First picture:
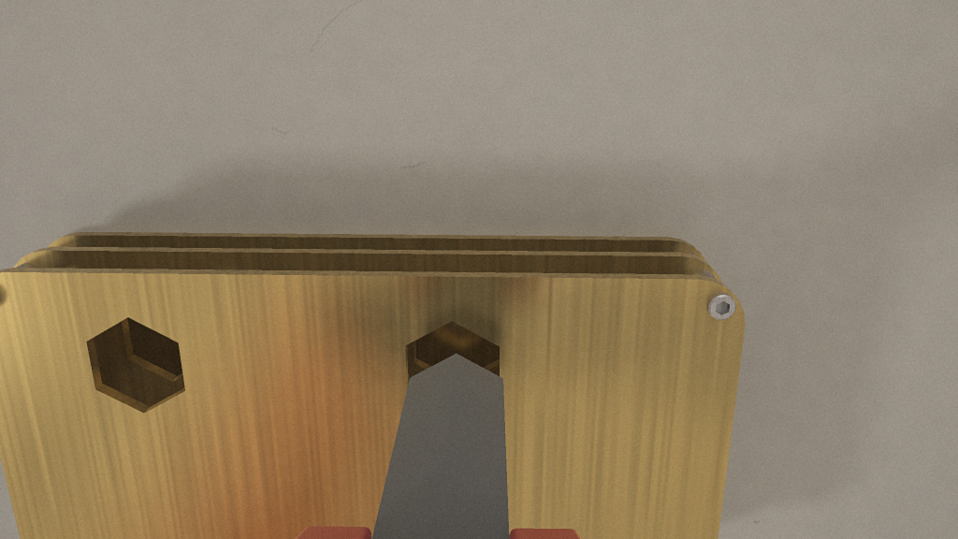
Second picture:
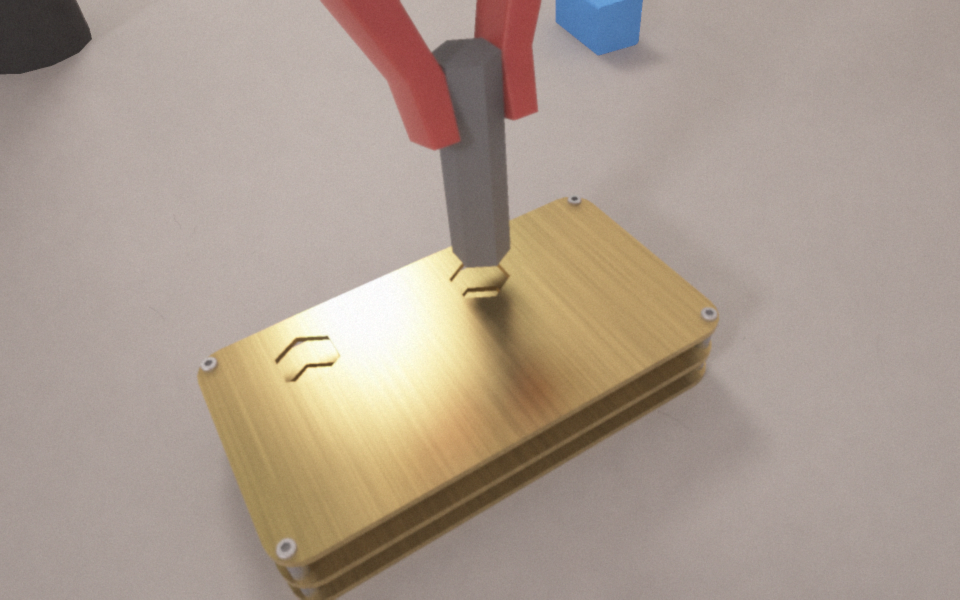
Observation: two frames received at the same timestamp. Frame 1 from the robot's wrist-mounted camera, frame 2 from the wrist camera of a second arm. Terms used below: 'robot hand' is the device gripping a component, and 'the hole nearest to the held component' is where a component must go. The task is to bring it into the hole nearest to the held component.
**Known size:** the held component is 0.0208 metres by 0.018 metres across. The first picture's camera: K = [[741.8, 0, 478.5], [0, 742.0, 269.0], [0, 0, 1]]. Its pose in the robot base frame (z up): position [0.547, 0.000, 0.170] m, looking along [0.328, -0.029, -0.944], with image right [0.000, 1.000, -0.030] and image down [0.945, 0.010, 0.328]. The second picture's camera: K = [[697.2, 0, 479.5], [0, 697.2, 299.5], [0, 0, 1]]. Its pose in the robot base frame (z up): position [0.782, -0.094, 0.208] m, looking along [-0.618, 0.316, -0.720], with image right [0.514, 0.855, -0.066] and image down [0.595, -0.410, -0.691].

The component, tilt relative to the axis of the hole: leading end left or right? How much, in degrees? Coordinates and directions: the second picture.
0 degrees
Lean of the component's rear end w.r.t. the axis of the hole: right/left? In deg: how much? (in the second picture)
0 degrees
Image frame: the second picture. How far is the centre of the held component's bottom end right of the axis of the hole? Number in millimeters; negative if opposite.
+2
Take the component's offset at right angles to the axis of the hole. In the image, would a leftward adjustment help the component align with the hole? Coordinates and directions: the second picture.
Yes
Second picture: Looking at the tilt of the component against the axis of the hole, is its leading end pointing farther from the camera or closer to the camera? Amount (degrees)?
2 degrees closer
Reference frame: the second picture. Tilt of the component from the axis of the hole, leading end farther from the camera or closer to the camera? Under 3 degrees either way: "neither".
neither
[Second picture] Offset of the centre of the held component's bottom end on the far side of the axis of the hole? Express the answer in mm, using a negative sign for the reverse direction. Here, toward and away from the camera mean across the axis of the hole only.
0
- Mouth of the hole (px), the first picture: (452, 370)
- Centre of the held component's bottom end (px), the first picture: (456, 402)
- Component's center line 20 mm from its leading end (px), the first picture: (451, 458)
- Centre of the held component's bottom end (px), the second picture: (481, 250)
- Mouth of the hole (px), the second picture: (479, 277)
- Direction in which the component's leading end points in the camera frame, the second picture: [0.07, 0.71, 0.70]
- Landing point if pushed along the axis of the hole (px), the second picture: (483, 276)
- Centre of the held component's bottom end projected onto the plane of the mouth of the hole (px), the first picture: (460, 372)
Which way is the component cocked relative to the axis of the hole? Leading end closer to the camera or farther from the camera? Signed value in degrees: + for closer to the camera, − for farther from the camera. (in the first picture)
-2
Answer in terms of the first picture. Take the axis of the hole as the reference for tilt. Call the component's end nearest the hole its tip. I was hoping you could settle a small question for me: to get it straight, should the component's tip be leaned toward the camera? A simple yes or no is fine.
Yes
